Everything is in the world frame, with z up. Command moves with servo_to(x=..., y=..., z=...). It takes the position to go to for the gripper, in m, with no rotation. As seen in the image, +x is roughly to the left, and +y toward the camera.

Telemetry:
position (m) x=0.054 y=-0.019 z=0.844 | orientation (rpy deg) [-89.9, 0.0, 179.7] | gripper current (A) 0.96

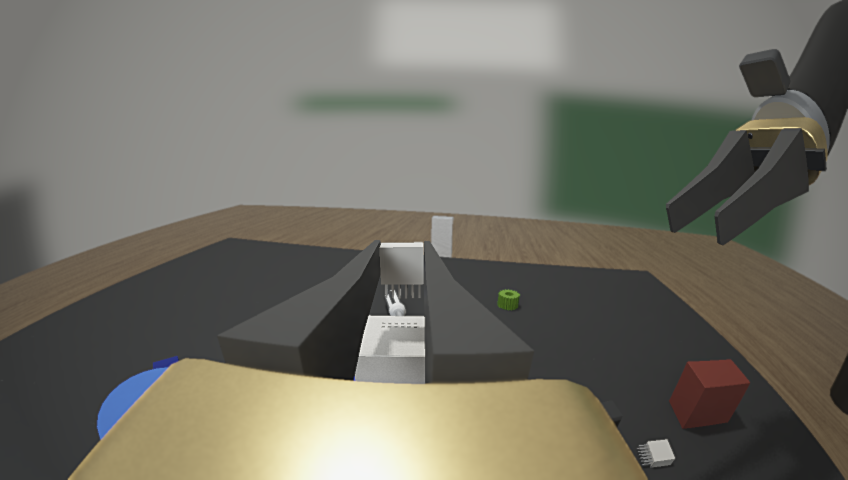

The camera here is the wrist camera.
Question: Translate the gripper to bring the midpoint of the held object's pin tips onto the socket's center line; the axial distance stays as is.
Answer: servo_to(x=0.056, y=-0.016, z=0.844)
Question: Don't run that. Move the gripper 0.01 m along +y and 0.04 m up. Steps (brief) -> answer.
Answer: Now at x=0.054 y=-0.019 z=0.844
Move by x=0.000 y=0.010 z=0.040
x: 0.054 + 0.000 = 0.054
y: -0.019 + 0.010 = -0.009
z: 0.844 + 0.040 = 0.884
Answer: servo_to(x=0.054, y=-0.009, z=0.884)
